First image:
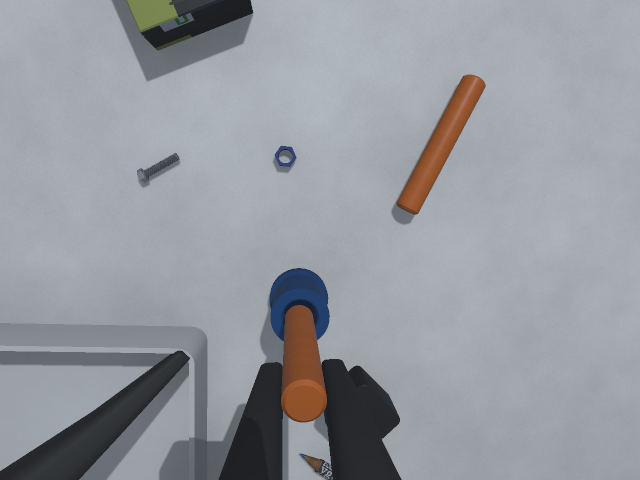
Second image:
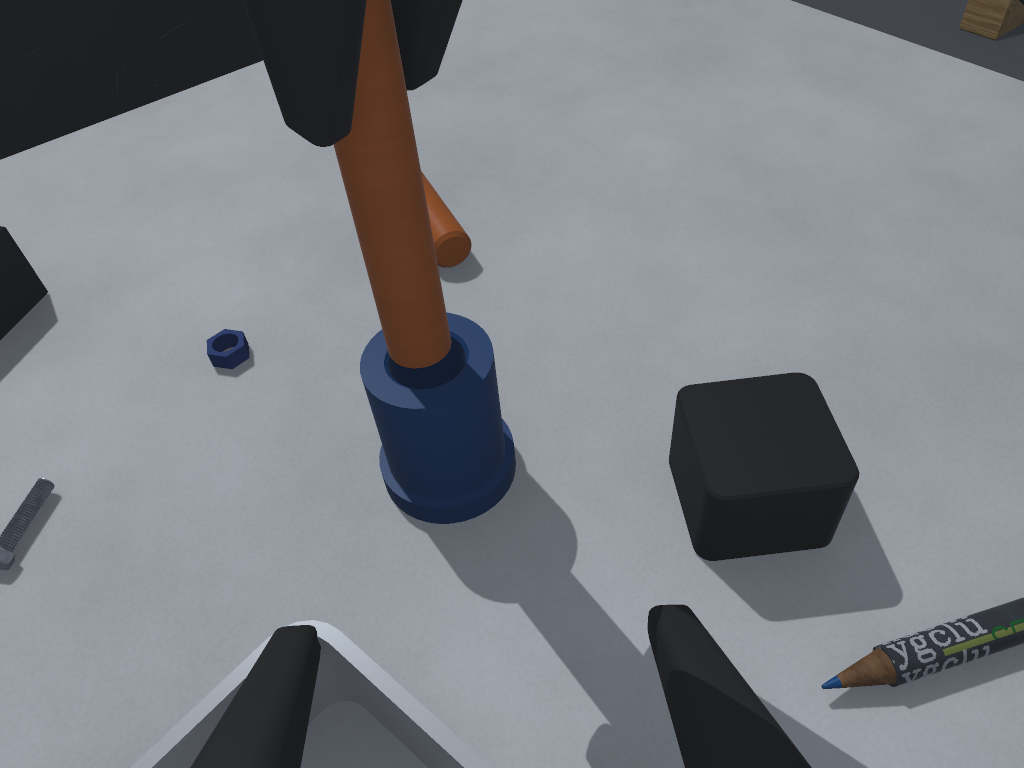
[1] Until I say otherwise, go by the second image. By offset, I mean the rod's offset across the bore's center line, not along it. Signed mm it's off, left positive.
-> 0.8 mm

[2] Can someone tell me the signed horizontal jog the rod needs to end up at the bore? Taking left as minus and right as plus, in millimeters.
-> +0.8 mm

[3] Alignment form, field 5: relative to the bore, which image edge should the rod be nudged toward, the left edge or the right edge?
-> Right edge
